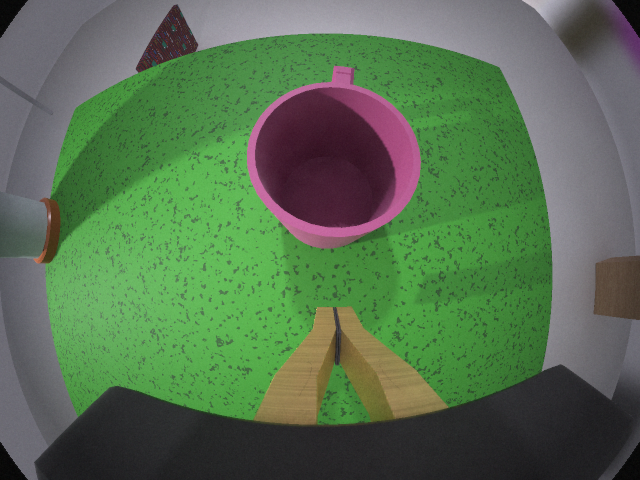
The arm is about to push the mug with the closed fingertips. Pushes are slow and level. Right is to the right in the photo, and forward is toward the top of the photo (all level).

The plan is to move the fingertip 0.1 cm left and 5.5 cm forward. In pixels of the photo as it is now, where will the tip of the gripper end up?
[331, 227]

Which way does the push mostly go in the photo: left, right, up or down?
up

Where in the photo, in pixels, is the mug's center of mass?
[330, 174]

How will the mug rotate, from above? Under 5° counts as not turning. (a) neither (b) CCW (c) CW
a

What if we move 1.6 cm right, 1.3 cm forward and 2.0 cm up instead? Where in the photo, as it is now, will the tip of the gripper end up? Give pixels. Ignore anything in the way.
[369, 305]

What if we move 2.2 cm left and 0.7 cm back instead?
[296, 332]
